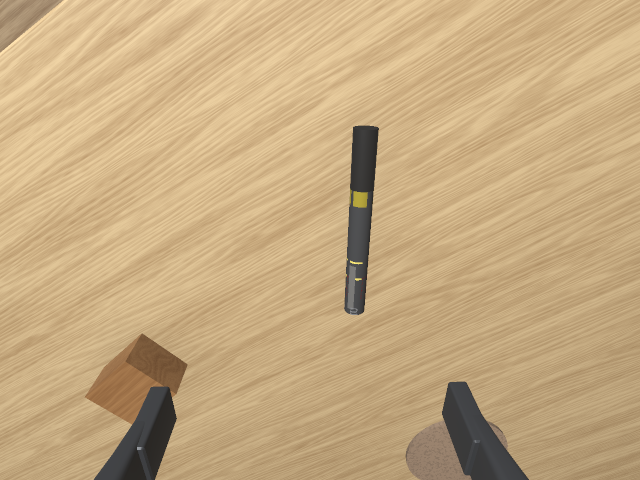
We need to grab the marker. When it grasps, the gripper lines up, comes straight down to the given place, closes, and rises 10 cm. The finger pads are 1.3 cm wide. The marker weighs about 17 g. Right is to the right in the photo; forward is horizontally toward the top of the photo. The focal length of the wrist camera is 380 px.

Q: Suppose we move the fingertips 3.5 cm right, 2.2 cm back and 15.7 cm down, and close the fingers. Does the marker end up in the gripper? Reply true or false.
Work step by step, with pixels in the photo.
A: Open fingertips: (297, 243) and (419, 242)
Their height above the table: 0.8 cm
Way in: clear.
The fingers overlap it by 0.8 cm from their tips.
Width at the pads: 1.5 cm
Once gripped, the pads press on it about 5° from head-on.
Weight: about 17 g
Center of mass: (359, 228), 1.2 cm horizontally from the middle of where it's gripped
The pads can hold that.
Answer: true
